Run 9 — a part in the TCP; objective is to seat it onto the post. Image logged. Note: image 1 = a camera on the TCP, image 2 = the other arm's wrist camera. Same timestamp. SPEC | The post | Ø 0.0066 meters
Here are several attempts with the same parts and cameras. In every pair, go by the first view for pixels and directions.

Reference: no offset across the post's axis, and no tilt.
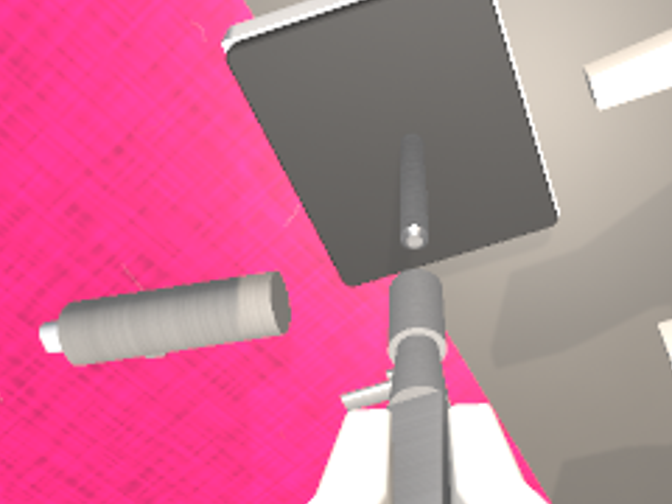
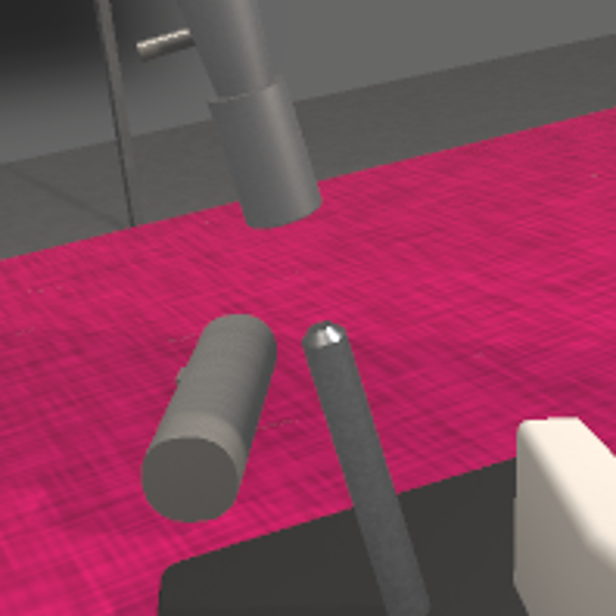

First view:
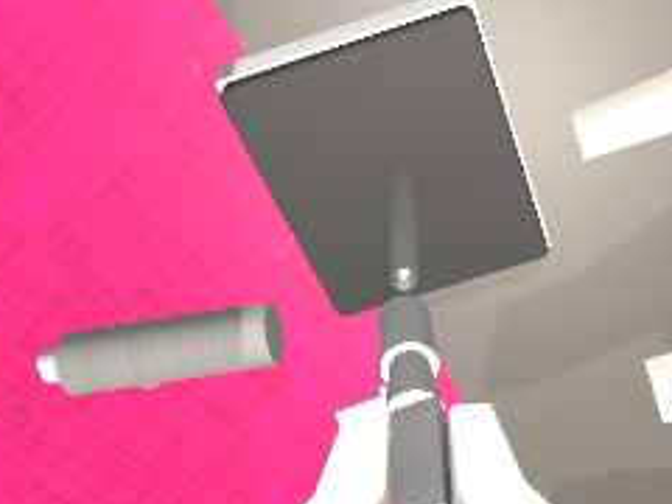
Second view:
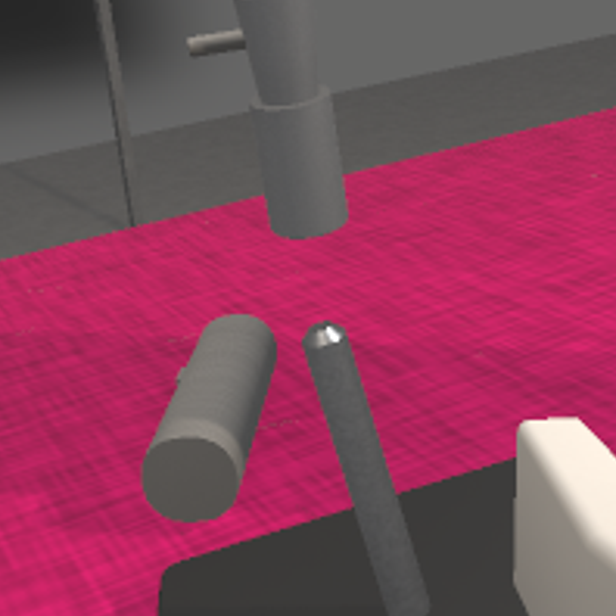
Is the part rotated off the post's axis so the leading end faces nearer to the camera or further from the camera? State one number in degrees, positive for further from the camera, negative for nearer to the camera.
+9
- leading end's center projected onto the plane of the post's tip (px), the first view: [404, 273]

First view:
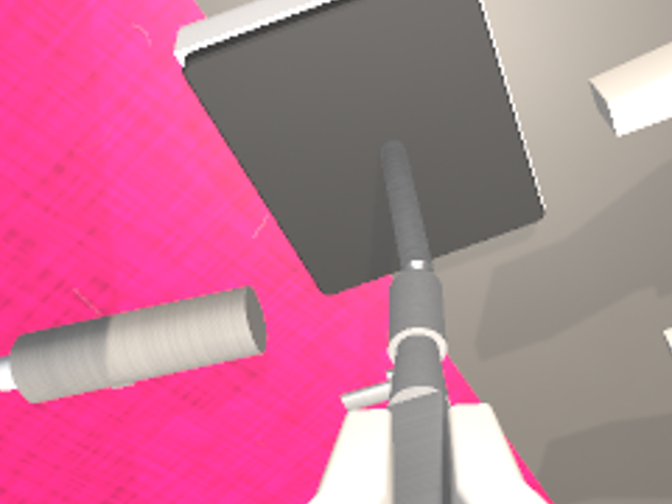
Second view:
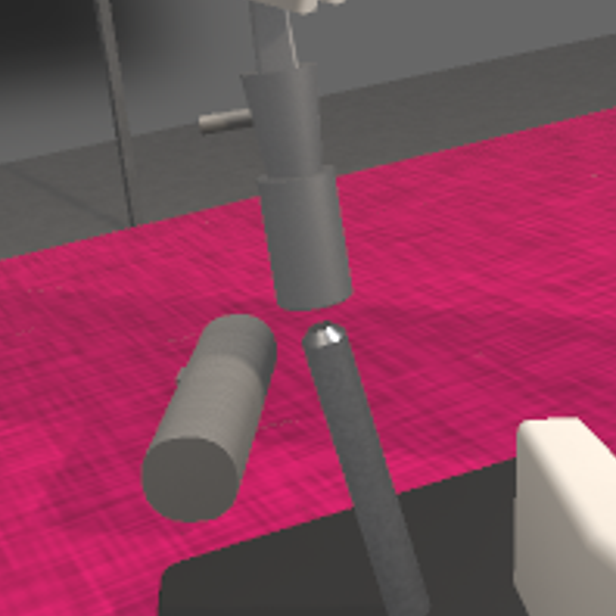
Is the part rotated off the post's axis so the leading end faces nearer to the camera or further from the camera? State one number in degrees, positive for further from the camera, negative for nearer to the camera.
+7
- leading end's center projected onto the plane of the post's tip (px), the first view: [413, 277]
